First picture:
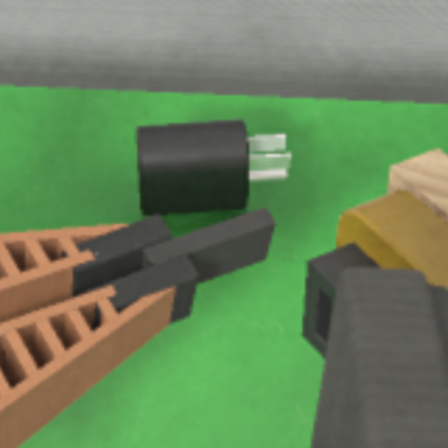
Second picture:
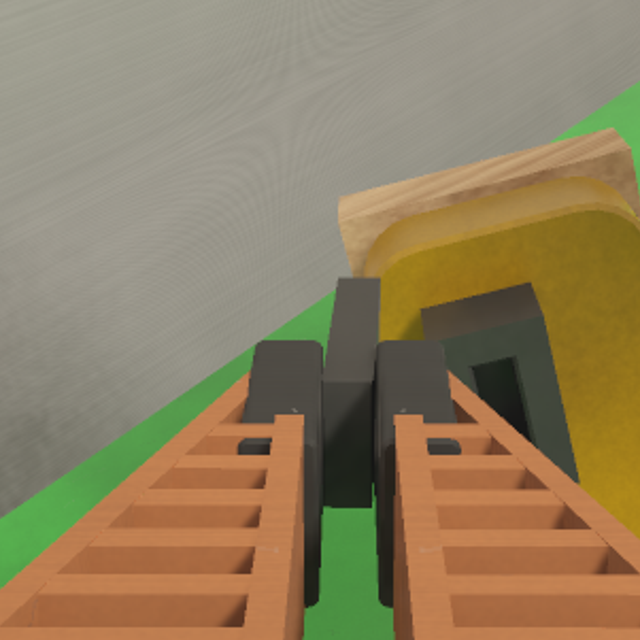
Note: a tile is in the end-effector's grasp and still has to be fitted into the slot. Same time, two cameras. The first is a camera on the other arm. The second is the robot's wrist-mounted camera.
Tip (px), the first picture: x=266, y=233
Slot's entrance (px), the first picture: x=322, y=317
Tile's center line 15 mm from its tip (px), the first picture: x=218, y=250
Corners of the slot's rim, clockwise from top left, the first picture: x=317, y=288, x=330, y=301, x=326, y=345, x=314, y=332
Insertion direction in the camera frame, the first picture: [0.88, -0.36, 0.31]
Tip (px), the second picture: x=359, y=333
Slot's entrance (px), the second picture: x=504, y=415
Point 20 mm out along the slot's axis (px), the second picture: x=519, y=473
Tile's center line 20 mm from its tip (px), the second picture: x=353, y=388
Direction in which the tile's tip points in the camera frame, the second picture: [0.04, -0.39, 0.92]
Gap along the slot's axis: 8 mm
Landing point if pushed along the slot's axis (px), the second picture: x=358, y=313
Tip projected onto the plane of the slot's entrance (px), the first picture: x=291, y=224

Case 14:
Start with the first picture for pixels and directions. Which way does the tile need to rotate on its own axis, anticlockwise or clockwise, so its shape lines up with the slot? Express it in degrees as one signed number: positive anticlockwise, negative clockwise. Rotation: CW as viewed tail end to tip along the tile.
15

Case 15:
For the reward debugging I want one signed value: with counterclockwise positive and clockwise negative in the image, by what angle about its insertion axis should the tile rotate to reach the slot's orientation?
15°

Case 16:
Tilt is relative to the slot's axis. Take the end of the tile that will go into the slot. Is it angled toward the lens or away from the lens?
Toward the lens

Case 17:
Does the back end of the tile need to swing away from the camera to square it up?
No

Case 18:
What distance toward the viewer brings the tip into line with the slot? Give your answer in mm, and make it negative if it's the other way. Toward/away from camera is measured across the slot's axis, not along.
-4

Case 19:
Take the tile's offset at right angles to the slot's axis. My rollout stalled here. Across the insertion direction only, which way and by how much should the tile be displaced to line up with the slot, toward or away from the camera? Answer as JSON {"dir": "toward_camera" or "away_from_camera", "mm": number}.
{"dir": "away_from_camera", "mm": 4}

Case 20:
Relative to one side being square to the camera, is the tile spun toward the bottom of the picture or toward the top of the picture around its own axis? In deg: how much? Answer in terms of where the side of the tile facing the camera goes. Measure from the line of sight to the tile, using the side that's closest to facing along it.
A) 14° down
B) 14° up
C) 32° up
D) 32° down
C
